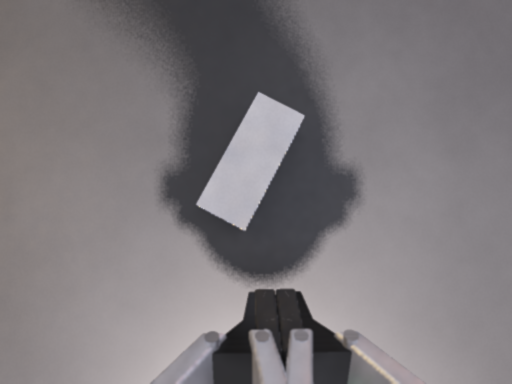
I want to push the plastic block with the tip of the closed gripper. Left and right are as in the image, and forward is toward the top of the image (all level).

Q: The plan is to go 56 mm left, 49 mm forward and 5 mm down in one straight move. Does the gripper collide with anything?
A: No.
